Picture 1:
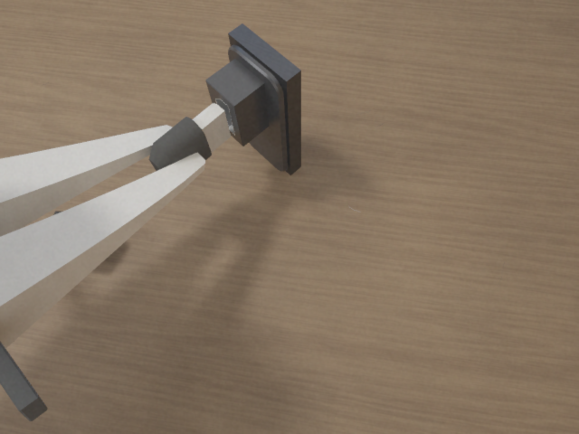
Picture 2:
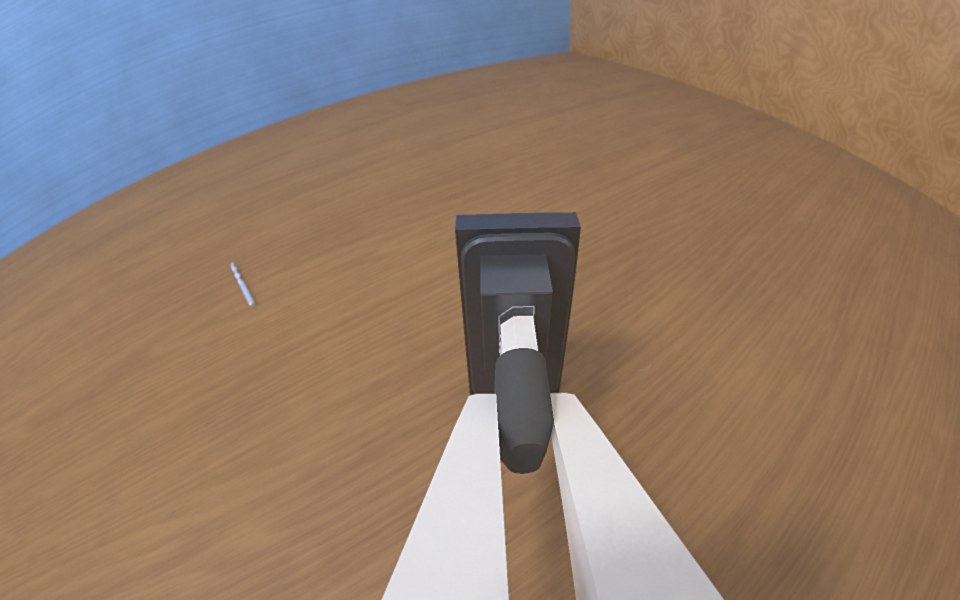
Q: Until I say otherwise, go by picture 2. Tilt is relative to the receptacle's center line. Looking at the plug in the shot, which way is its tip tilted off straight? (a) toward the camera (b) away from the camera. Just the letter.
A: a
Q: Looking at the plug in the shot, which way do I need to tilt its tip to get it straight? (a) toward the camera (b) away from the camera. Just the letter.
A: b
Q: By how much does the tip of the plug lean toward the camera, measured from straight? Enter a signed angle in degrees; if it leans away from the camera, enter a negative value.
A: 2°
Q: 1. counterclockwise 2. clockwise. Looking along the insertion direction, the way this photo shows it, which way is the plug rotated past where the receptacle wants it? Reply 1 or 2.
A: 2
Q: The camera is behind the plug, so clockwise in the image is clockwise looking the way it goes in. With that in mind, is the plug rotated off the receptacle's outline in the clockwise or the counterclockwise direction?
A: It's rotated off in the clockwise direction.
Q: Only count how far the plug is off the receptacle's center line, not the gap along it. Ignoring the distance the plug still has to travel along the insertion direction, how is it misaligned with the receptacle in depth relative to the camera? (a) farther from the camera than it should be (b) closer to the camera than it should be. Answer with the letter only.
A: a
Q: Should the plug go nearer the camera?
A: Yes
